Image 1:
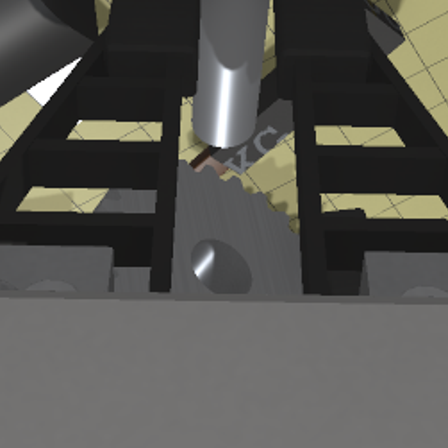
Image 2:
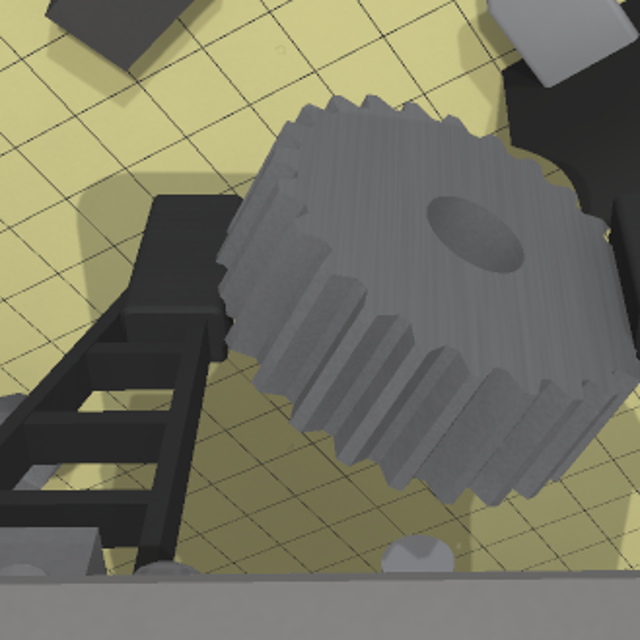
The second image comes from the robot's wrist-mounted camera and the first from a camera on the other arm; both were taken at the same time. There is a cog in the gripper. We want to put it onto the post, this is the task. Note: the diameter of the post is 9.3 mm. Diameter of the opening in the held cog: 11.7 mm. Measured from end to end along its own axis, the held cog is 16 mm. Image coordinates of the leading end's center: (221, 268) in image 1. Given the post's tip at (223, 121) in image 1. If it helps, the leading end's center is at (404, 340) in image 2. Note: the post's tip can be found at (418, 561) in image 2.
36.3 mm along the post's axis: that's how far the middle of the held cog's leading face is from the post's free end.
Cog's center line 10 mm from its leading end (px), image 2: (447, 276)
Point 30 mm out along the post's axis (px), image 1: (213, 240)
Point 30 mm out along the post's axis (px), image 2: (418, 376)
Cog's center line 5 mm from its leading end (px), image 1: (207, 285)
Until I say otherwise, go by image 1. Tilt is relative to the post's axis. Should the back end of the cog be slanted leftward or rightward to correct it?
It should be slanted rightward.
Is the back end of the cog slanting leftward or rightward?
It slants leftward.
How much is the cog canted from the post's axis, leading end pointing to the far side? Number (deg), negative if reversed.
+10.1
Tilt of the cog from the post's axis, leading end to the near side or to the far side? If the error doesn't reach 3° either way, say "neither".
Far side
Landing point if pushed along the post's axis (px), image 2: (405, 569)
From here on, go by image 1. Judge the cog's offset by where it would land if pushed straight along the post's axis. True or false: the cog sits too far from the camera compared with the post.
False
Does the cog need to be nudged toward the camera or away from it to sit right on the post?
Away from it
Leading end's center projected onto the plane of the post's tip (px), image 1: (235, 128)
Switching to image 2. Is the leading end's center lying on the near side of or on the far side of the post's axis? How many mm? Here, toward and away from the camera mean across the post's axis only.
Near side, 1.4 mm
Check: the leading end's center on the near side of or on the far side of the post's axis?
Near side
